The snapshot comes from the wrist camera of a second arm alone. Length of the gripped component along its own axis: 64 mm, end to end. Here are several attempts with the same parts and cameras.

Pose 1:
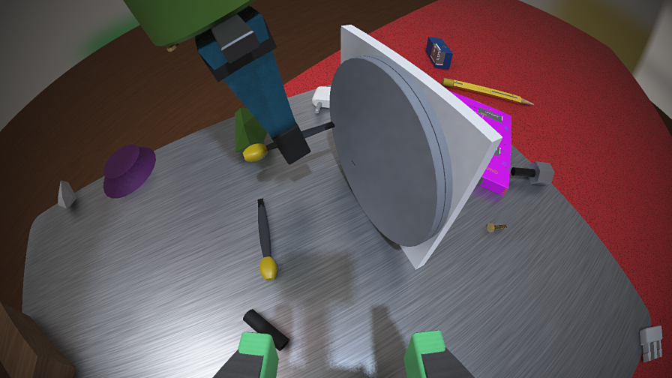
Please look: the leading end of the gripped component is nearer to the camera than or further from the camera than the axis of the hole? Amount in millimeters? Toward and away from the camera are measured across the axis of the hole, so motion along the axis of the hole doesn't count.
Further, 4.9 mm
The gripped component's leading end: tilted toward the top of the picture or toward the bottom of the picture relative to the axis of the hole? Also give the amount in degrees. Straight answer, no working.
Up, 2°
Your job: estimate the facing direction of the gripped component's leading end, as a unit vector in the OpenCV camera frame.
[0.88, -0.38, 0.29]

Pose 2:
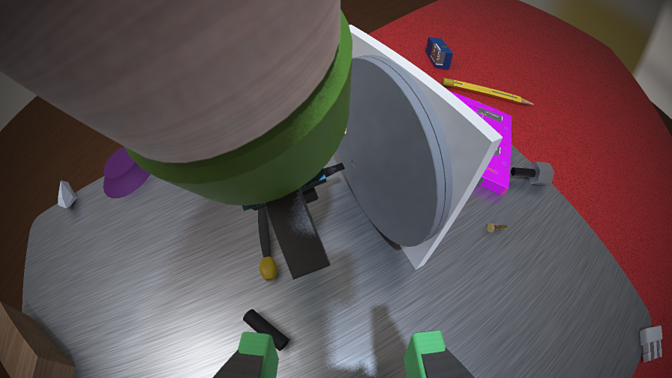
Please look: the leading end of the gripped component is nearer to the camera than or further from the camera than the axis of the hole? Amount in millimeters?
Further, 0.5 mm
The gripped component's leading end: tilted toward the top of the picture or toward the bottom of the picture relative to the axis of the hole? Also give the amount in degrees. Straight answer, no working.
Up, 1°
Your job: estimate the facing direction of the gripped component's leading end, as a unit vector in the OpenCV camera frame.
[0.89, -0.36, 0.26]

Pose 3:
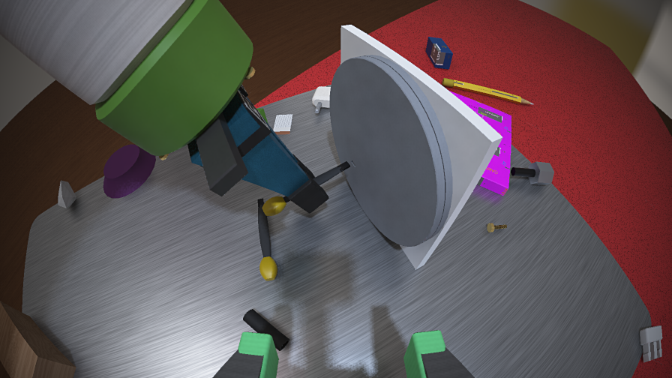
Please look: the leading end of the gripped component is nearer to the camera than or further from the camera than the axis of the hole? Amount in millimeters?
Nearer, 1.2 mm
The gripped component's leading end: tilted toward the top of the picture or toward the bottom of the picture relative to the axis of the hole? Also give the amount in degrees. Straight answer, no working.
Up, 9°
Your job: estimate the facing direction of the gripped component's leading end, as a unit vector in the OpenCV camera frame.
[0.85, -0.49, 0.17]

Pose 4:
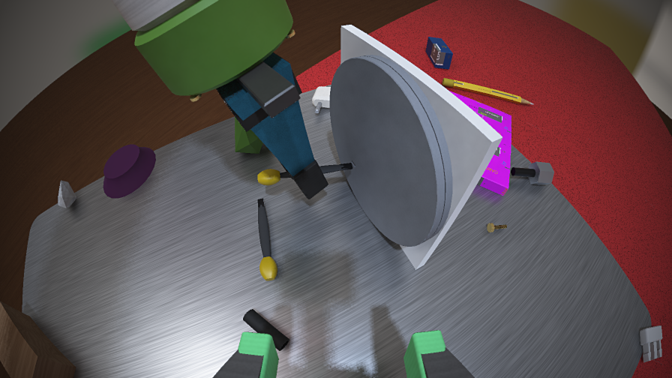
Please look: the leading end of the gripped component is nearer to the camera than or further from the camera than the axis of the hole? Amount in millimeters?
Further, 1.2 mm
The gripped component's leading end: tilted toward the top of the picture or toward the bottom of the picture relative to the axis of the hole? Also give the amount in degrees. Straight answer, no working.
Down, 12°
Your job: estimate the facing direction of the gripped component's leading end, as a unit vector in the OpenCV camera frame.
[0.98, -0.14, 0.11]

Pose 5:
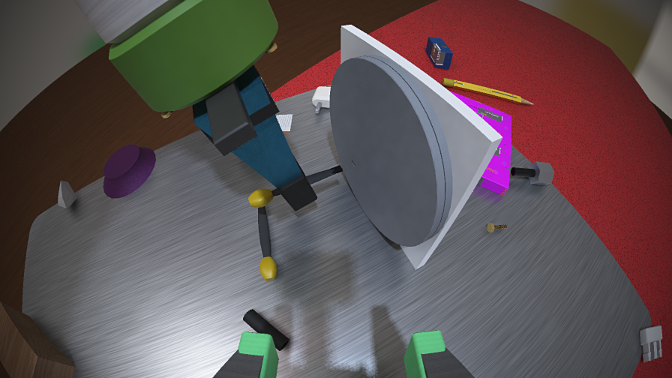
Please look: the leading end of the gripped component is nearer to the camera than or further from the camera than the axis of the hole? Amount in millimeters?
0.0 mm
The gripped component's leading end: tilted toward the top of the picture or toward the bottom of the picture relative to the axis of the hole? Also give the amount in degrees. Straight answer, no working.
0°
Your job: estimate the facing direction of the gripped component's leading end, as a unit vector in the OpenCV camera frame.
[0.90, -0.35, 0.27]

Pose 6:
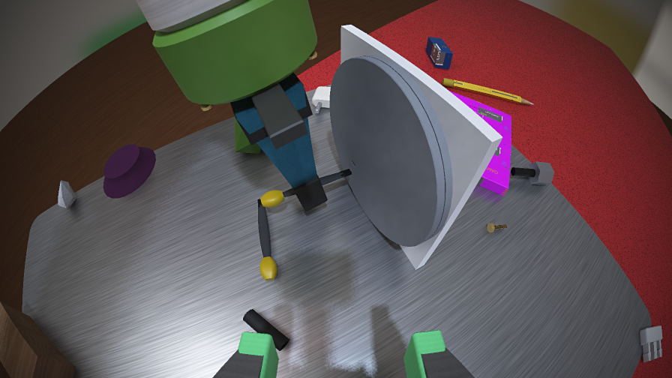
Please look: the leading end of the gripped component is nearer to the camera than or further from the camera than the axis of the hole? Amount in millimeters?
Further, 4.9 mm
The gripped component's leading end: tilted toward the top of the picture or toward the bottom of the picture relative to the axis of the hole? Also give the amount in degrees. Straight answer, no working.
Down, 1°
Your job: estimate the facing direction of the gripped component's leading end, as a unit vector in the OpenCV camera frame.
[0.92, -0.33, 0.20]
